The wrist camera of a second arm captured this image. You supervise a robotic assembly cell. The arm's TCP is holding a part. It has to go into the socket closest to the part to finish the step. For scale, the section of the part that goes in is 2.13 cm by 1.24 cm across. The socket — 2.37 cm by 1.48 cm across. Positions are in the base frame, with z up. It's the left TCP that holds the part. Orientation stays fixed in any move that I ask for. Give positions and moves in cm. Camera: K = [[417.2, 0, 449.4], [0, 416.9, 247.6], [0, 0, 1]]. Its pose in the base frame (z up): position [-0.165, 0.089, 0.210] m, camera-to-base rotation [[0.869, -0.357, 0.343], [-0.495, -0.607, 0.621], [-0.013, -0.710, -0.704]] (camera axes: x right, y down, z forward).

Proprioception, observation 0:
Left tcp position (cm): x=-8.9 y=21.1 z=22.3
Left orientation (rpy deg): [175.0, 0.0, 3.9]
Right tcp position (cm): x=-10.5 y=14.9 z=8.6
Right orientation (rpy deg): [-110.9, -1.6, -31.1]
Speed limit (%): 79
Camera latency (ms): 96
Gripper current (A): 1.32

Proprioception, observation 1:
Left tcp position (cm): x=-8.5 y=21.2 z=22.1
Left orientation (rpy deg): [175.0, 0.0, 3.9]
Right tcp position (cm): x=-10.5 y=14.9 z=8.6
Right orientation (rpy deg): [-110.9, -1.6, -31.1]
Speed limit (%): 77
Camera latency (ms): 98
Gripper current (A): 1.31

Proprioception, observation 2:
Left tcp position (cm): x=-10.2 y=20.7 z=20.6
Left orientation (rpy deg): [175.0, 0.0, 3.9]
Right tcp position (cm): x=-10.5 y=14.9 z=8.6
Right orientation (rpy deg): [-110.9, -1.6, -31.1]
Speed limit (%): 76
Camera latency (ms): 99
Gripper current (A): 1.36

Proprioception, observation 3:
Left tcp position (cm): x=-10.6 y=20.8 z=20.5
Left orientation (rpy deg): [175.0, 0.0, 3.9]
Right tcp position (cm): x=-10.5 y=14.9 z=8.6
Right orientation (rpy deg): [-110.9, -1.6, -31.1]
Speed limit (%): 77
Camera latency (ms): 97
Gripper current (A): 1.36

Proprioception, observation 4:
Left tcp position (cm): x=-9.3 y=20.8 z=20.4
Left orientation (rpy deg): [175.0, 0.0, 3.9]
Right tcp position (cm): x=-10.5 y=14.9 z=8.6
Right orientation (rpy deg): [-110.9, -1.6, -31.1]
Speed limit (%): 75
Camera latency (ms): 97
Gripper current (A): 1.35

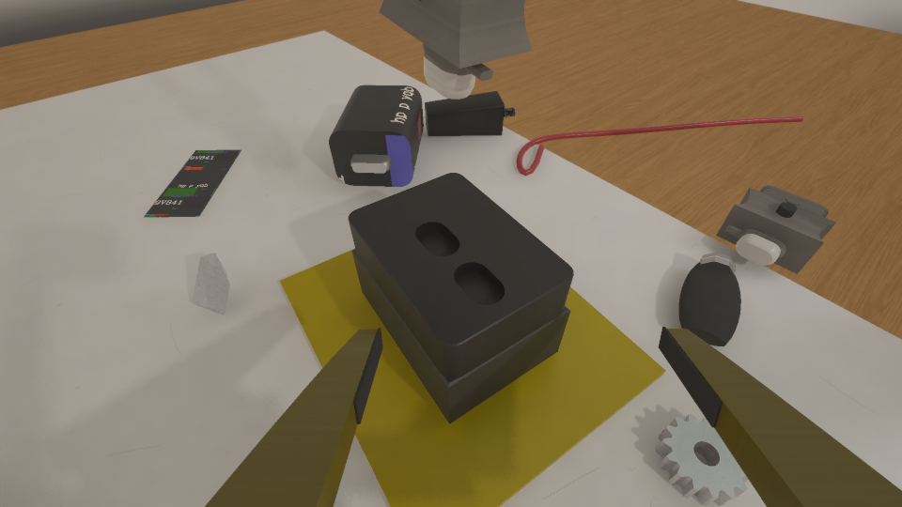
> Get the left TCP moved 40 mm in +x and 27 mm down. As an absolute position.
x=-5.3 y=20.8 z=17.7
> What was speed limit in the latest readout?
75%
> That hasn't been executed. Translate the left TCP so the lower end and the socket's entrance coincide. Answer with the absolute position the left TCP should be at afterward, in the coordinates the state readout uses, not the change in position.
x=-10.2 y=20.3 z=14.0
